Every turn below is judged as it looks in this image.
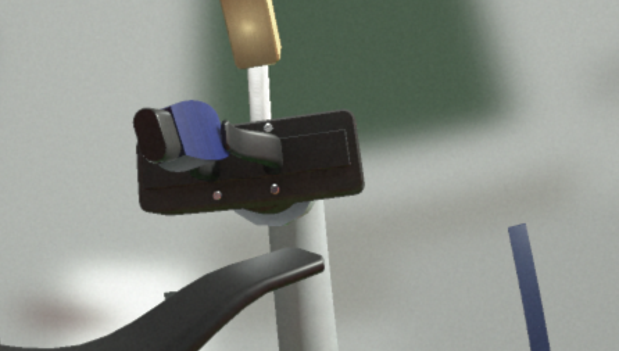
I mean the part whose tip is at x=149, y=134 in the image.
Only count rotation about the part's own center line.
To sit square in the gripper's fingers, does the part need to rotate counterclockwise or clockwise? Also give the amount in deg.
12° clockwise
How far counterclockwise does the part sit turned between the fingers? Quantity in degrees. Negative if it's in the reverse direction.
+12
